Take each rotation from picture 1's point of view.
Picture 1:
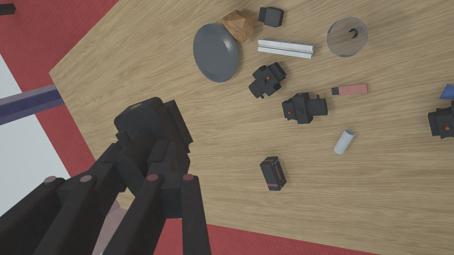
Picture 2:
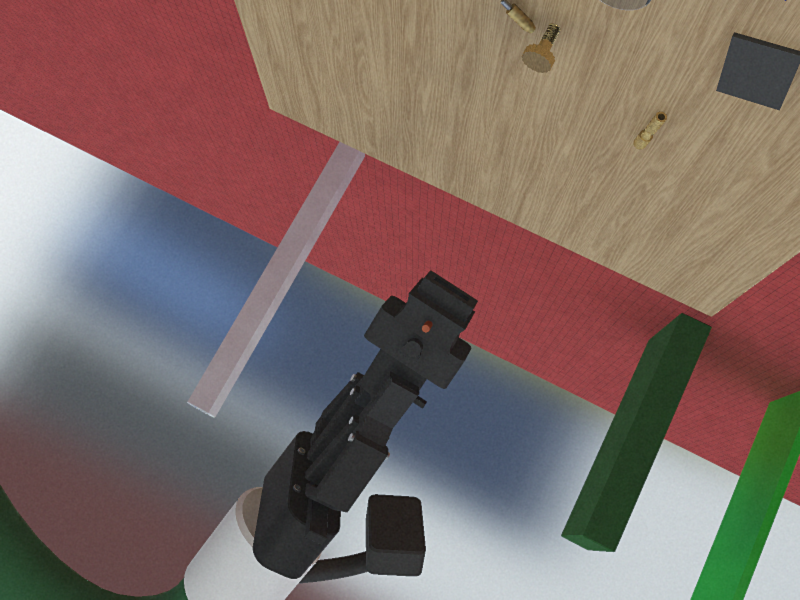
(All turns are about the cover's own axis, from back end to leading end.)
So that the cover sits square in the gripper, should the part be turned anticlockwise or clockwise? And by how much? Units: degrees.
19° clockwise
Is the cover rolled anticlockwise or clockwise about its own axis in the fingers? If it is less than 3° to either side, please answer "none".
anticlockwise
